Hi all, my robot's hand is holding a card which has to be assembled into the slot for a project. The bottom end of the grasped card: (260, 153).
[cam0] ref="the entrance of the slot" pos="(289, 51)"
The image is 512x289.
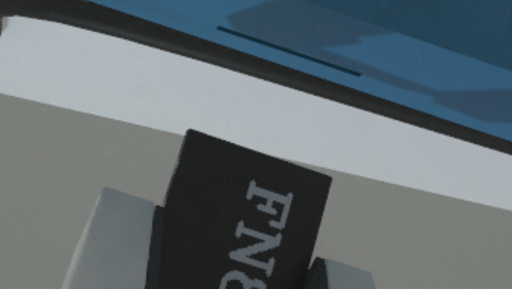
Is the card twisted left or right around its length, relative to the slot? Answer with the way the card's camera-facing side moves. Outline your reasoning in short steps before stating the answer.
Across its leading end, its midline runs from (188, 128) to (330, 176)
Matched to the slot, that would run from (186, 129) to (333, 176)
So it's rolled about 6° right
Answer: right
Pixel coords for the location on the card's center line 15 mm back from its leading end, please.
(231, 251)
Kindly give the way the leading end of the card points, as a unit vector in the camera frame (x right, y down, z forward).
[0.28, -0.90, 0.34]
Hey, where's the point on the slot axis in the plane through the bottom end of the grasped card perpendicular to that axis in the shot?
(259, 153)
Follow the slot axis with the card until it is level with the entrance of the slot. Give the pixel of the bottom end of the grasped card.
(290, 50)
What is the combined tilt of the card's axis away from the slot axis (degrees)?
0
